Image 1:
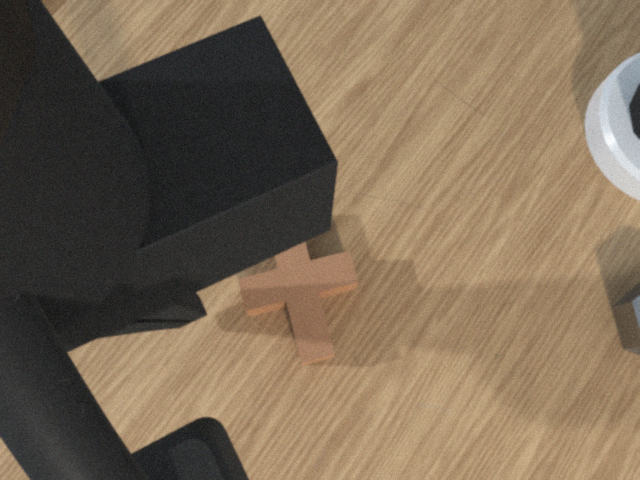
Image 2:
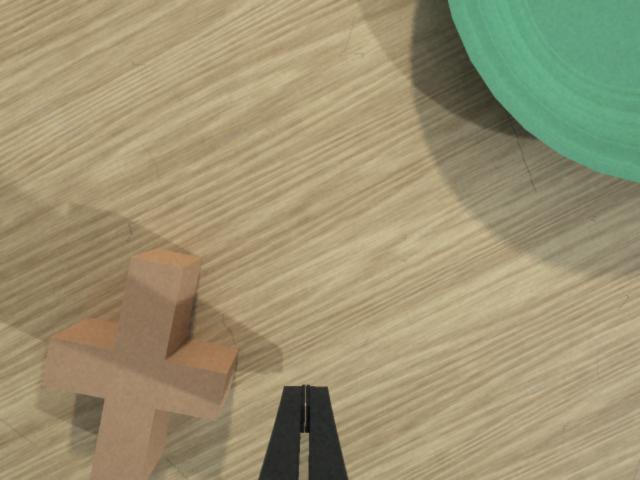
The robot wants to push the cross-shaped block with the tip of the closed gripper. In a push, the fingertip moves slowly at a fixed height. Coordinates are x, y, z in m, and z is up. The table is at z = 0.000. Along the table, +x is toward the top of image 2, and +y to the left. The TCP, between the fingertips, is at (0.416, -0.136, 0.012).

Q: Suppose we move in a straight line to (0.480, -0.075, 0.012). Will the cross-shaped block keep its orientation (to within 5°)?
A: No
